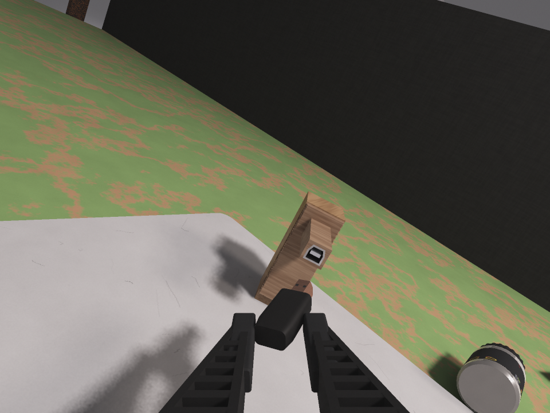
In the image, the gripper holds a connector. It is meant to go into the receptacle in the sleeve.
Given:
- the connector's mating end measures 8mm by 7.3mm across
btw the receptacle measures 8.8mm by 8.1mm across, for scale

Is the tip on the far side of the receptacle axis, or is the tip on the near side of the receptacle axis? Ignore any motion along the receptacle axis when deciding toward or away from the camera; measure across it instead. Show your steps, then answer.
Tip at x=304, y=286, receptacle at x=315, y=254
Gap along the axis ≈ 44.8 mm
Pushed straight in, it lands at x=307, y=250
Its miss has a component of 3.4 px to the near side
Scale that way ≈ 1.6 px/mm
Offset = 3.4 / 1.6 = 2.1 mm
Answer: near side
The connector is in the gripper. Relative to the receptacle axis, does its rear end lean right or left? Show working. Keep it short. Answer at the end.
Tip at x=304, y=286
30 mm back along its center line: x=280, y=322
If it were straight, that would be at x=301, y=323
The difference has a component of 21.8 px left
At about 2.55 px/mm, that's 21.8 / 2.55 = 8.5 mm
Its rear end leans asin(8.5 / 30) = 16° that way, so its tip points right
Answer: left
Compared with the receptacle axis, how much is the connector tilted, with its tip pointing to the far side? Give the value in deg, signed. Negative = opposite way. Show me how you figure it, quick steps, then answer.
Tip at x=304, y=286
30 mm back along its center line: x=280, y=322
If it were straight, that would be at x=301, y=323
The difference has a component of 3.3 px to the far side
At about 2.23 px/mm, that's 3.3 / 2.23 = 1.5 mm
Its rear end leans asin(1.5 / 30) = 3° that way, so its tip points to the near side
Answer: -3
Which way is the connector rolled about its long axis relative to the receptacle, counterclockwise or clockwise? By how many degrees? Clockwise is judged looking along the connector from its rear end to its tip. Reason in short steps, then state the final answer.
Across its tip, its midline runs from x=296, y=285 to x=313, y=288
Matched to the receptacle, that would run from x=297, y=282 to x=312, y=291
So it's rolled about 26° counterclockwise
Answer: counterclockwise, 26 deg
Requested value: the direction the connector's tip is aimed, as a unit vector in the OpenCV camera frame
[0.40, -0.29, 0.87]
